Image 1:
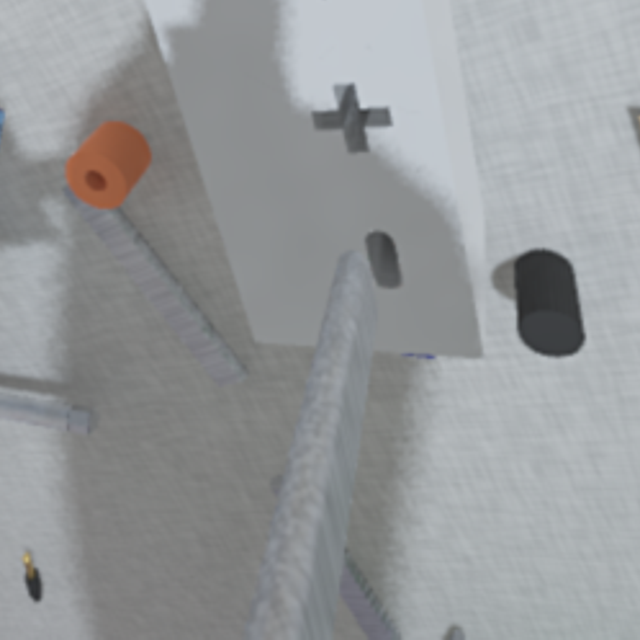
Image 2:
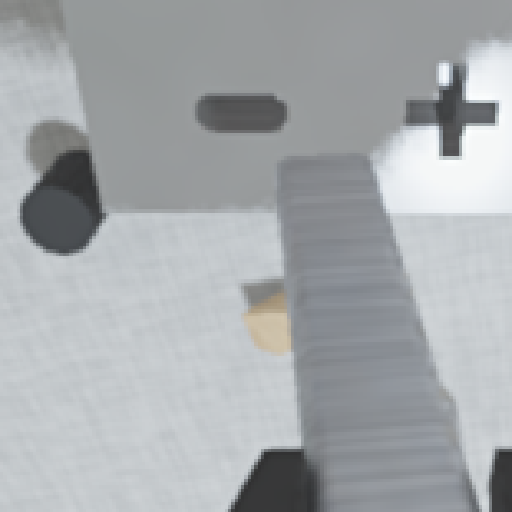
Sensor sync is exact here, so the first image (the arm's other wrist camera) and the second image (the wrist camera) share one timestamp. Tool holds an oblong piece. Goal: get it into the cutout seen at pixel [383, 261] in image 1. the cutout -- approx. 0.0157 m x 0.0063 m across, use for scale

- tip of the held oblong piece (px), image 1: (358, 287)
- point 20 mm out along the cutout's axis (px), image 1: (370, 336)
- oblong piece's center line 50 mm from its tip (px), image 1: (301, 581)
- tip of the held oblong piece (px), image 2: (324, 173)
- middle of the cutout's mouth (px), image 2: (241, 114)
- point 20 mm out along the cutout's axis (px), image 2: (223, 156)
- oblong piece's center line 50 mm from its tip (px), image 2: (367, 384)
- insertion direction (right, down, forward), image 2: [0.00, -0.59, 0.80]
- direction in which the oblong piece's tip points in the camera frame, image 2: [-0.14, -0.64, 0.76]
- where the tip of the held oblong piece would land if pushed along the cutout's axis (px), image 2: (331, 121)
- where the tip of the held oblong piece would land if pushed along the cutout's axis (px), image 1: (376, 203)

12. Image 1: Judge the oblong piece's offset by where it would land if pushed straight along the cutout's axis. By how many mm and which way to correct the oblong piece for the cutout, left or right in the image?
4 mm right

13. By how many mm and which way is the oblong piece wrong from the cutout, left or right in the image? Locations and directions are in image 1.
4 mm left

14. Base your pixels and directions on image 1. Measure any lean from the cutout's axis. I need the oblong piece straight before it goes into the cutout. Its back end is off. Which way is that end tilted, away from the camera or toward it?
Toward the camera.

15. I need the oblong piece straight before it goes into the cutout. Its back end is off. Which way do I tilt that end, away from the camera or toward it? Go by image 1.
Away from the camera.

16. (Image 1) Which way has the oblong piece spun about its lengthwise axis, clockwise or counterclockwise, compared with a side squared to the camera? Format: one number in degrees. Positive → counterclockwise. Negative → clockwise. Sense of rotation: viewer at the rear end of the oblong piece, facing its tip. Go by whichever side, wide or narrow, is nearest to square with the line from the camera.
19.1

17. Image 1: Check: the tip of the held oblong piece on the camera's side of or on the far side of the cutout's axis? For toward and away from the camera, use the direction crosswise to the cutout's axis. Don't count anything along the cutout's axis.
camera's side

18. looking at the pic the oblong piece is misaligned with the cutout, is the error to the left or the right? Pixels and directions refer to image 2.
to the right
